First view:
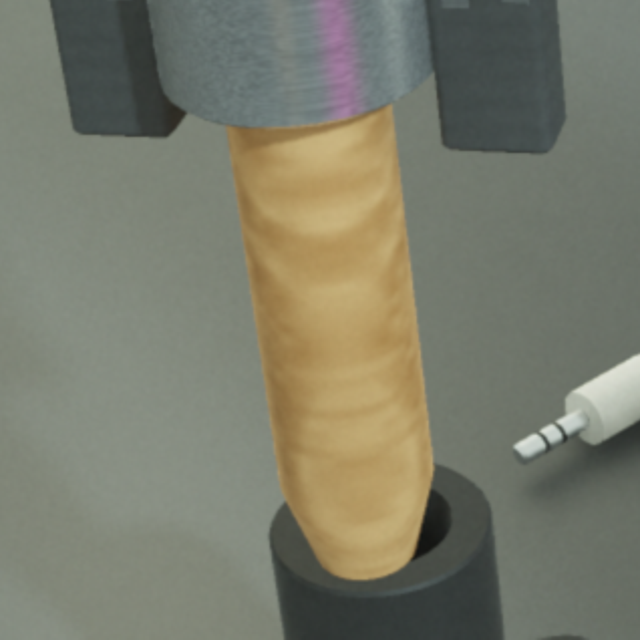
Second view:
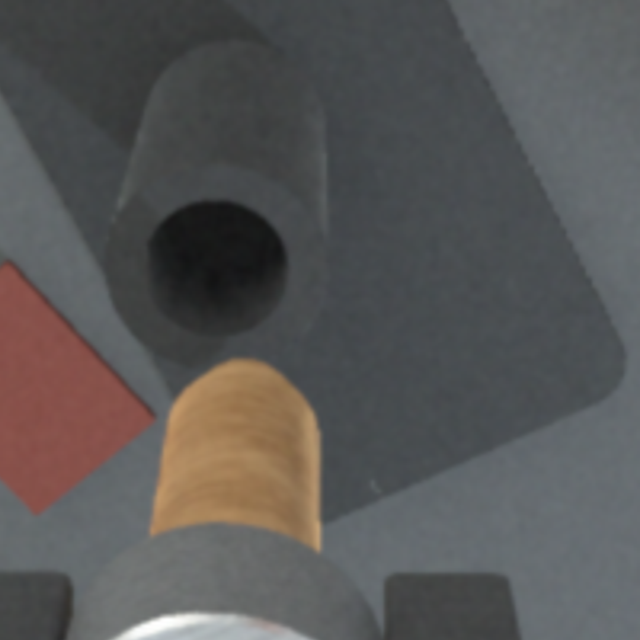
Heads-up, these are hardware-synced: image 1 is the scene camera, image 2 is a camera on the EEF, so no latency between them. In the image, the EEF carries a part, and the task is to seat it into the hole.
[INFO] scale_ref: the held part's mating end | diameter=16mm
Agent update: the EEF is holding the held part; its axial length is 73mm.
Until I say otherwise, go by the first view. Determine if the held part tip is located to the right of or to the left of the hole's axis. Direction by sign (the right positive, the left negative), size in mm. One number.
-1.8

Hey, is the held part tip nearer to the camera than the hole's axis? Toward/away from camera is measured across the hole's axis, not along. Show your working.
The first view: tip at [366, 548], hole at [379, 522]
The second view: tip at [244, 403], hole at [215, 269]
Let g be the gap along the axis, d the offset away from the first view's camera, and s the offset to the right in the first view
s ≈ -1.8 mm
In the first view it looks -2.5 mm out along the axis: 0.8 g + 0.6 d = -2.5
In the second view it looks 14.2 mm out along the axis: 0.33 g - 0.82 d - 0.46 s = 14.2
Solving: g = 7.0 mm, d = -13.5 mm
=> Yes
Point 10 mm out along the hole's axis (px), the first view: [370, 448]
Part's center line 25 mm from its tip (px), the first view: [339, 348]
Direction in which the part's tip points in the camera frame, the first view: [0.11, 0.89, 0.45]
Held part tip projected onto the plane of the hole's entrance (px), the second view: [246, 379]
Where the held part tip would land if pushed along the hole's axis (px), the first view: [373, 600]

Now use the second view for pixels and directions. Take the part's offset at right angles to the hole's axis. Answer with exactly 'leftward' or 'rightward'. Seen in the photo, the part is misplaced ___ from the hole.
rightward

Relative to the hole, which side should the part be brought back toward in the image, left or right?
Left
